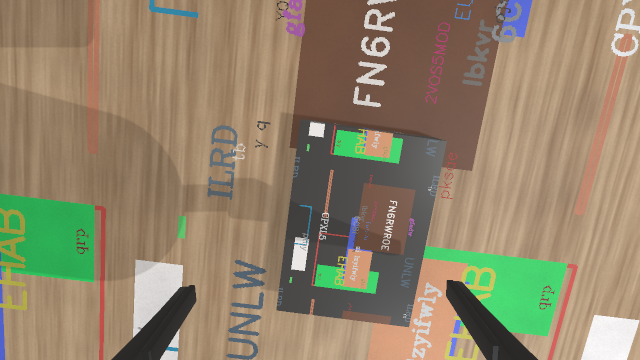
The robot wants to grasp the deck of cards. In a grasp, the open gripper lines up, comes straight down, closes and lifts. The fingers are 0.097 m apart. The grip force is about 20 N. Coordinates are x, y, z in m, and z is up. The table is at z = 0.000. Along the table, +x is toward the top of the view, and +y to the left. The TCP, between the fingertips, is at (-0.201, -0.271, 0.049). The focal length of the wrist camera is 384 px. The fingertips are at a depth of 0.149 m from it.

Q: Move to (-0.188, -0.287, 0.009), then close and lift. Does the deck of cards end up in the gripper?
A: Yes.
